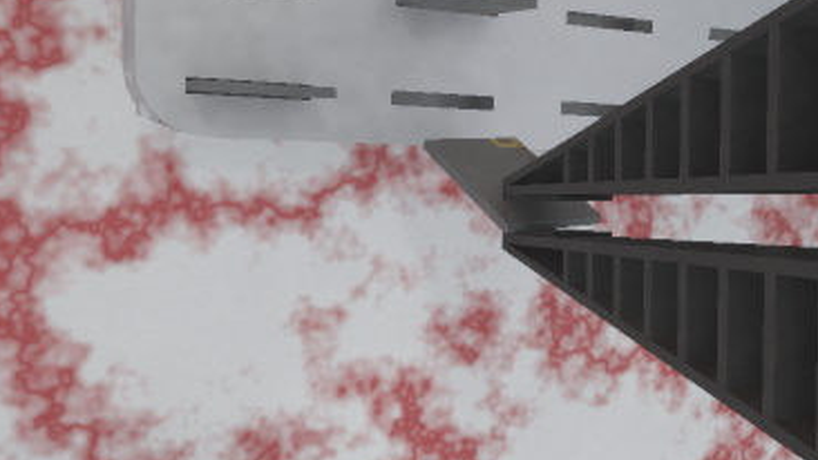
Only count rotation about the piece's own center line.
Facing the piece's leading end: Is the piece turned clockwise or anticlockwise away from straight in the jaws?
Clockwise

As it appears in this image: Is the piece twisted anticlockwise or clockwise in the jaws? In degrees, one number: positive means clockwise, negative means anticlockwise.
-4
